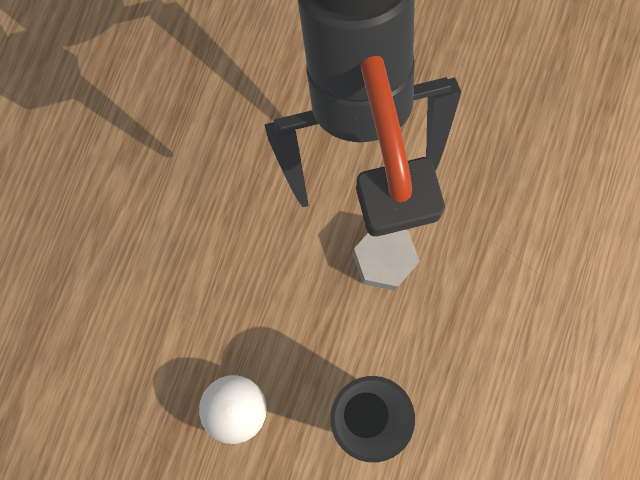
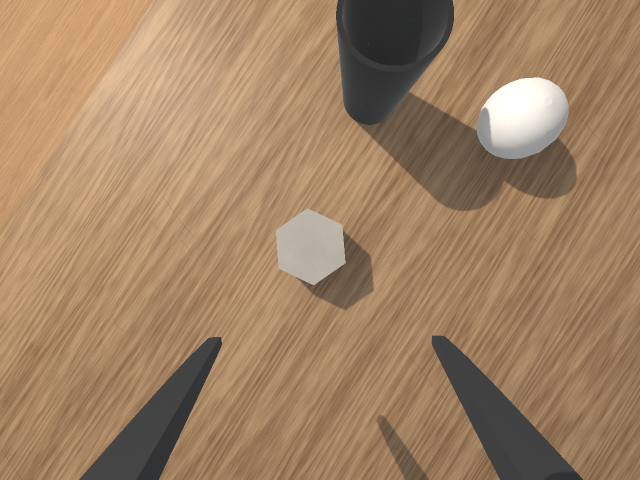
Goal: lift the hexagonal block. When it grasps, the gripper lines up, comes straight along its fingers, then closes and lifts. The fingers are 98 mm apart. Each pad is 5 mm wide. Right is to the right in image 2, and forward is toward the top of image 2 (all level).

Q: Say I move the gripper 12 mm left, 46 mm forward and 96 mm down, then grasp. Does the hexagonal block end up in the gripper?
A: Yes
